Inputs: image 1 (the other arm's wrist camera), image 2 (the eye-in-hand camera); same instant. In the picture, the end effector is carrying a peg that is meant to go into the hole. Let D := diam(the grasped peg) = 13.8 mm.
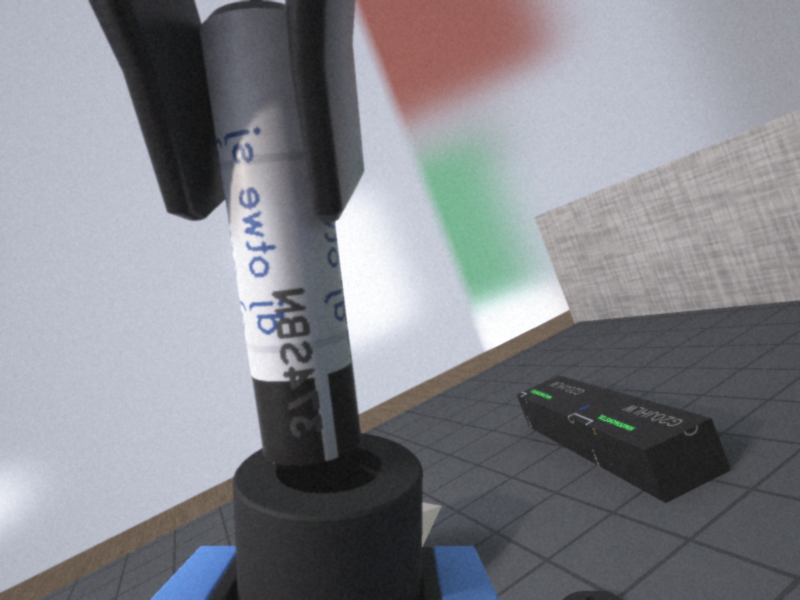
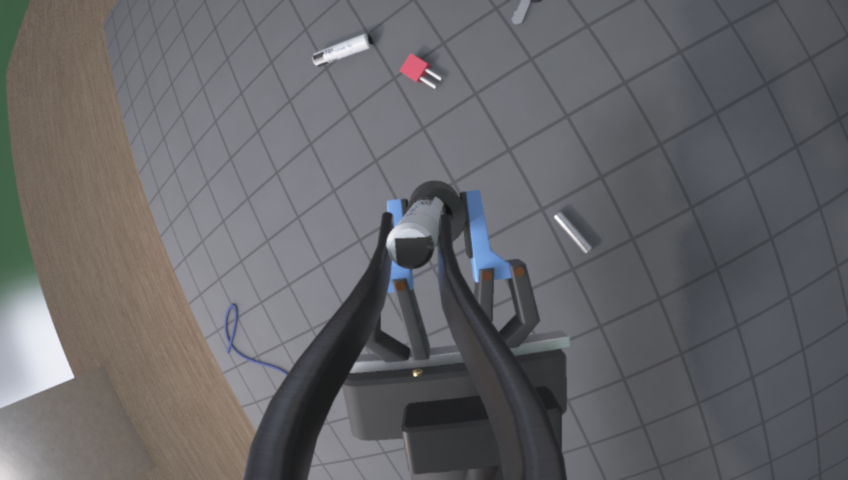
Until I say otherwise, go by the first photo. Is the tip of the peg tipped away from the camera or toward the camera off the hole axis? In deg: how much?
1° toward
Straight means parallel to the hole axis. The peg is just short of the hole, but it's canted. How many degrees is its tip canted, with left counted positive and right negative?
-6°
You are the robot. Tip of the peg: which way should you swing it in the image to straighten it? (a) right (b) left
b
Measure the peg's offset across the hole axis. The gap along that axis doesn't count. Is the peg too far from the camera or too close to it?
Too far from the camera, by 3.4 mm.
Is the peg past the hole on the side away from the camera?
Yes
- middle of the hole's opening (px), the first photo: (329, 466)
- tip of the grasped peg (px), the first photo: (314, 452)
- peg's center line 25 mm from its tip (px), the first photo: (290, 277)
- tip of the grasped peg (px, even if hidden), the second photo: (429, 211)
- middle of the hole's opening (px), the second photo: (436, 217)
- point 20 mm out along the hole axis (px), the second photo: (437, 227)
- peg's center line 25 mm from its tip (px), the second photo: (422, 223)
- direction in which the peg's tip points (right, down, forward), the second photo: [0.11, -0.24, 0.96]
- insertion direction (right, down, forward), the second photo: [0.01, -0.23, 0.97]
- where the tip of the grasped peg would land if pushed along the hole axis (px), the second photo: (429, 211)
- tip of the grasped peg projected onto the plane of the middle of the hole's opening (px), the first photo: (314, 457)
